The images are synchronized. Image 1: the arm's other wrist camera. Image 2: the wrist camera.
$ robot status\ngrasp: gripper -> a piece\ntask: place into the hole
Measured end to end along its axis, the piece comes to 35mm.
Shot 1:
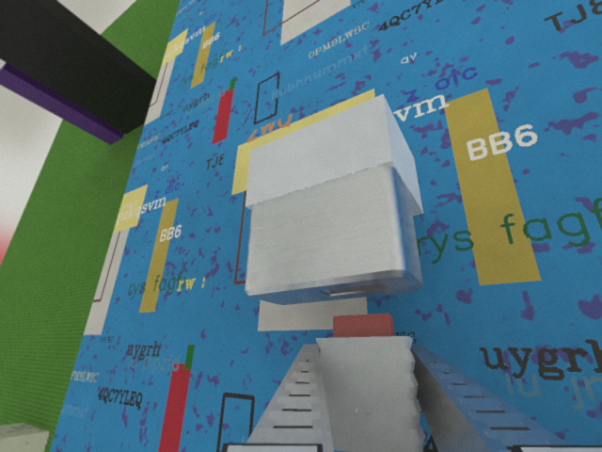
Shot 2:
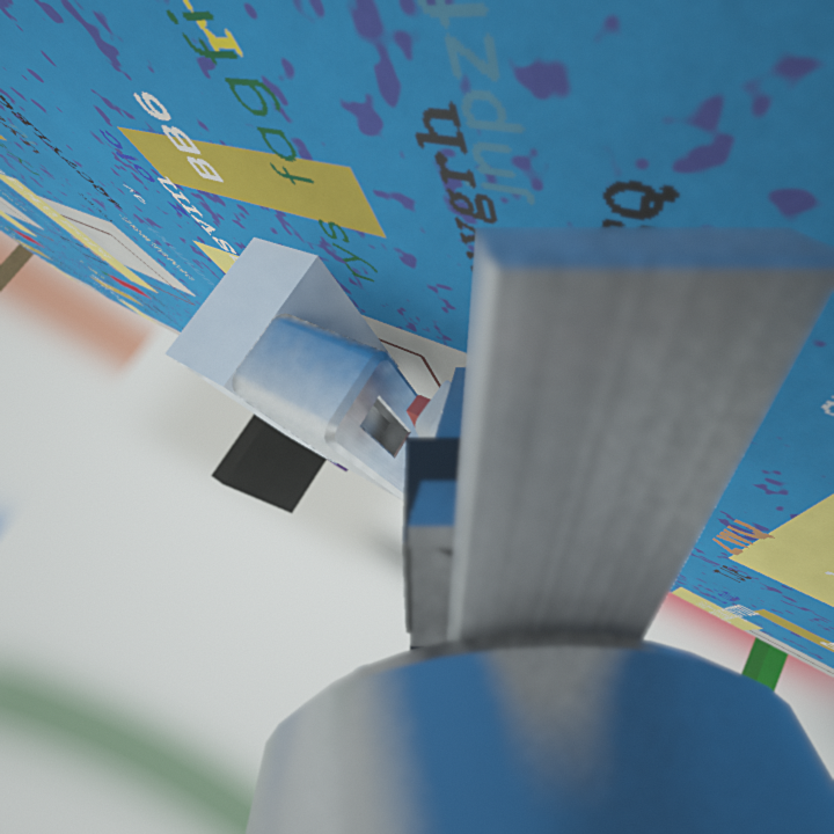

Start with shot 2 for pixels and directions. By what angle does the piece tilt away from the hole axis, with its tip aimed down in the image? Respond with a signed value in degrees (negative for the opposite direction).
0
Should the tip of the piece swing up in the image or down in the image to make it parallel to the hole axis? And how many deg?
0°
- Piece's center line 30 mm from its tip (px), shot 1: (369, 424)
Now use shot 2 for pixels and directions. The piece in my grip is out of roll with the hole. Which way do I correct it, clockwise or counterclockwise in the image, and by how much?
Counterclockwise, by 8°.
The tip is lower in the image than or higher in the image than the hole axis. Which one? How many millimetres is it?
Higher, 5.3 mm
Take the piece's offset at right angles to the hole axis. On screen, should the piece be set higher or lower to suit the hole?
lower
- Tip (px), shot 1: (362, 315)
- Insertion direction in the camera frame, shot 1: [0.01, -0.91, 0.41]
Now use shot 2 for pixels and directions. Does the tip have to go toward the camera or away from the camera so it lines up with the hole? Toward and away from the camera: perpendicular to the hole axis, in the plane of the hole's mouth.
Toward
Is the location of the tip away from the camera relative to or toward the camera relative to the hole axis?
Away
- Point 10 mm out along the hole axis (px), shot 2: (419, 445)
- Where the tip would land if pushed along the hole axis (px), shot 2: (398, 411)
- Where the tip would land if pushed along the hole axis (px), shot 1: (360, 293)
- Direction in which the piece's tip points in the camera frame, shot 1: [0.01, -0.91, 0.41]
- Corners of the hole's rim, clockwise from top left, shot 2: (378, 398), (409, 432), (395, 456), (361, 425)
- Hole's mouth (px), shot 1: (354, 290)
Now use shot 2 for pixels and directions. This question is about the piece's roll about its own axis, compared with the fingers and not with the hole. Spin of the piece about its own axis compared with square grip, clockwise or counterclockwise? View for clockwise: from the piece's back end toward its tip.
Counterclockwise
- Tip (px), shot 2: (421, 422)
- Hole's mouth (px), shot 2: (387, 429)
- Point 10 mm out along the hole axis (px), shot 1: (356, 323)
